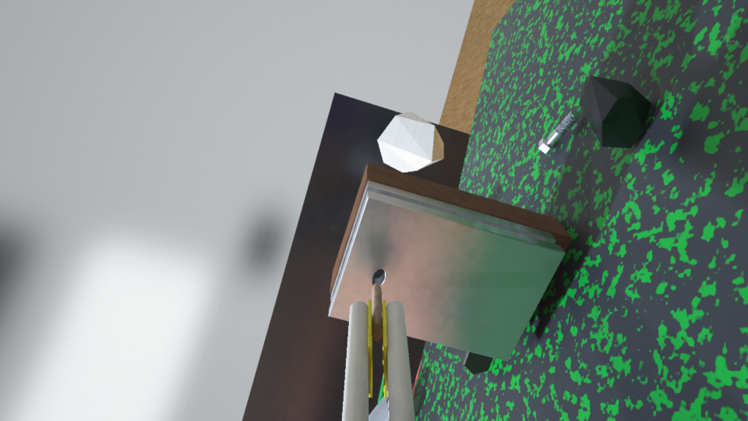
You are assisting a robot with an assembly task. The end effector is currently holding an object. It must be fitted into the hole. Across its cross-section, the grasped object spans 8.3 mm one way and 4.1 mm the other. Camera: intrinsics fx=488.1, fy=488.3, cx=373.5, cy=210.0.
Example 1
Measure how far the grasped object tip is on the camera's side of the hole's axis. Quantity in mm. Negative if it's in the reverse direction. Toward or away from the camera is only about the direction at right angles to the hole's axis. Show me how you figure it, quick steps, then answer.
Leading end at (376, 291), hole at (378, 278)
Gap along the axis ≈ 6.4 mm
Pushed straight in, it lands at (376, 283)
Its miss has a component of 5.0 px away from the camera
Scale that way ≈ 1.96 px/mm
Offset = 5.0 / 1.96 = 2.6 mm
Final answer: -2.6

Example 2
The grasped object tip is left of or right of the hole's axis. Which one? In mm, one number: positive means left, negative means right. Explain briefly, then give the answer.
Leading end at (376, 291), hole at (378, 278)
Gap along the axis ≈ 6.4 mm
Pushed straight in, it lands at (376, 283)
Its miss has a component of 2.1 px left
Scale that way ≈ 2.29 px/mm
Offset = 2.1 / 2.29 = 0.9 mm
Final answer: 0.9

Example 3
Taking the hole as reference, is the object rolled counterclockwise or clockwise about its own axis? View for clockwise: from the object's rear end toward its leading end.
Counterclockwise
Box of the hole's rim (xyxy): [372, 269, 385, 287]
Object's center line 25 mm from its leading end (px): (377, 327)
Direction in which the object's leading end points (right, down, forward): [0.00, -0.40, 0.91]
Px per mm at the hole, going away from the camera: 2.0
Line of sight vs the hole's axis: 32°
